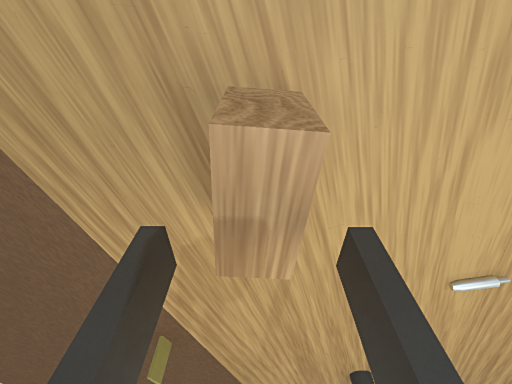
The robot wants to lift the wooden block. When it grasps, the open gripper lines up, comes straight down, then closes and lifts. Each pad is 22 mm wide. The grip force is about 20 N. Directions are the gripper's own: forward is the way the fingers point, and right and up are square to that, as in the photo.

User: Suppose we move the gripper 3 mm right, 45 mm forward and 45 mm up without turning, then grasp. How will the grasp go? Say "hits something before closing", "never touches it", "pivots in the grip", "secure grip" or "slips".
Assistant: secure grip

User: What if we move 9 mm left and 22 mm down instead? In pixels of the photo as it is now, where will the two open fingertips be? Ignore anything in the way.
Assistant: [163, 278] and [311, 279]

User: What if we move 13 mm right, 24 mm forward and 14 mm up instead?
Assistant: [210, 182] and [361, 183]

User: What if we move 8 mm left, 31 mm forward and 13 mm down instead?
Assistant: [180, 218] and [304, 218]

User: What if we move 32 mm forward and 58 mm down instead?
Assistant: [205, 268] and [307, 269]

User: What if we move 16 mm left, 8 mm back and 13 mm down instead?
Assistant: [132, 283] and [299, 284]

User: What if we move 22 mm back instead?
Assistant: [151, 297] and [361, 298]
